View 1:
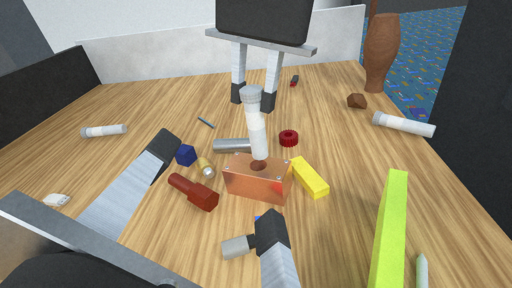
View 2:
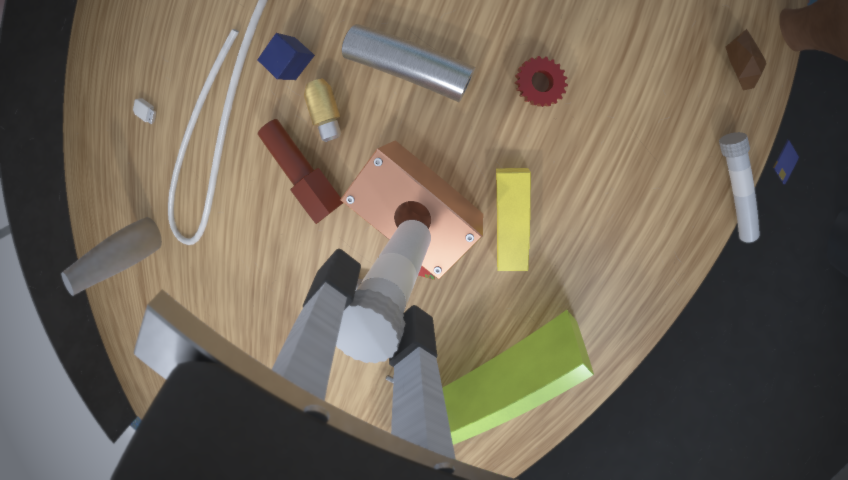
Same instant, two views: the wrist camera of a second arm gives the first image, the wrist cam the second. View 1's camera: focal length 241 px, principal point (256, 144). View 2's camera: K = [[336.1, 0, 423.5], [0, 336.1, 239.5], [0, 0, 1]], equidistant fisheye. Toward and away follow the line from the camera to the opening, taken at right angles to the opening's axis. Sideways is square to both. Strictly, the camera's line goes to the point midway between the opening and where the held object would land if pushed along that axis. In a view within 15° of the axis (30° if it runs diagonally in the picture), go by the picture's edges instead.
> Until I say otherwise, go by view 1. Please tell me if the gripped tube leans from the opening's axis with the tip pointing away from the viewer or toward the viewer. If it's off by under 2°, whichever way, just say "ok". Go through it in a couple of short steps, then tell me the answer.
If it were straight, the gripped tube would be seen about 52° from end-on
It's seen about 52° from end-on
Its tail end leans 52 - 52 = 0°
Answer: ok
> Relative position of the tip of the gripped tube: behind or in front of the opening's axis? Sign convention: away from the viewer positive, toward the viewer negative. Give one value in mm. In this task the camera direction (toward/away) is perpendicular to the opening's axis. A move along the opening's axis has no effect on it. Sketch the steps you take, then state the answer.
View 1: tip at (260, 155), opening at (258, 165)
View 2: tip at (413, 236), opening at (412, 219)
Let g be the gap along the axis, d the offset away from view 1's camera, and s the offset to the right in view 1
s ≈ 4.7 mm
In view 1 it looks 11.0 mm out along the axis: 0.76 g + 0.65 d - 0.01 s = 11.0
In view 2 it looks 7.8 mm out along the axis: 0.39 g - 0.87 d - 0.29 s = 7.8
Solving: g = 17.0 mm, d = -2.9 mm
Answer: -2.9
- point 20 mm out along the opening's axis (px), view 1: (256, 152)
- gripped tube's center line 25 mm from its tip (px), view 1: (258, 138)
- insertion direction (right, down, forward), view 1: [0.12, 0.81, 0.58]
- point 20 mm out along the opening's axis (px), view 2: (405, 231)
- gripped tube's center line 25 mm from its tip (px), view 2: (403, 255)
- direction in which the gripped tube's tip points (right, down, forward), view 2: [0.17, -0.39, 0.91]
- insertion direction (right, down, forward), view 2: [0.17, -0.39, 0.90]
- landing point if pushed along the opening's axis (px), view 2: (419, 225)
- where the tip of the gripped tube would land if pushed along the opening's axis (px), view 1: (261, 166)
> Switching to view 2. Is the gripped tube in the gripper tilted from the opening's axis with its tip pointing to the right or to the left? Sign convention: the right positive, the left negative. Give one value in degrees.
0
